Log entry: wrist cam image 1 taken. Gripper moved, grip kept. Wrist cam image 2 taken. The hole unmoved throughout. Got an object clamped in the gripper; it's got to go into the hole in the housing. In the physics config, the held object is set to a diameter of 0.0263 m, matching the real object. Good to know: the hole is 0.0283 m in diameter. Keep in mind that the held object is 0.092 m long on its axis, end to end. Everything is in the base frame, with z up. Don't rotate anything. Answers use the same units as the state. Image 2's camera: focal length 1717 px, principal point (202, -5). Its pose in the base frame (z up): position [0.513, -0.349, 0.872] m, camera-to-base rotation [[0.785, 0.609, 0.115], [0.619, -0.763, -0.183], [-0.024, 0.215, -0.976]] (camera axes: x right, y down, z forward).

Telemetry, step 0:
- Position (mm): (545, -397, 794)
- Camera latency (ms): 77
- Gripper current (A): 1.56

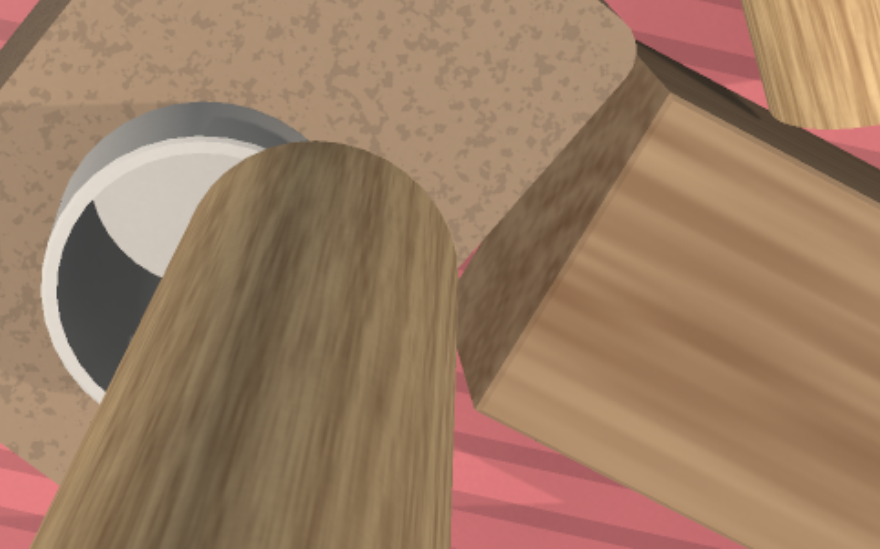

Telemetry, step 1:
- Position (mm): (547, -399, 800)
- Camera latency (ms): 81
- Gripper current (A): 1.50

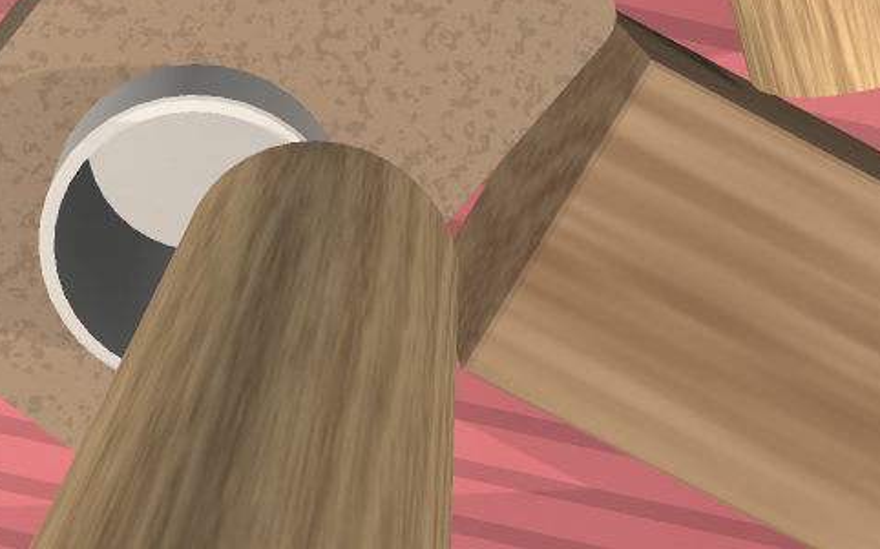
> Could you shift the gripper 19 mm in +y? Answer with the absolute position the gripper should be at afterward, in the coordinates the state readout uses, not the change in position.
(547, -380, 800)

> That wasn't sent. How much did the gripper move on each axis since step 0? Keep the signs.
(2, -2, 6)
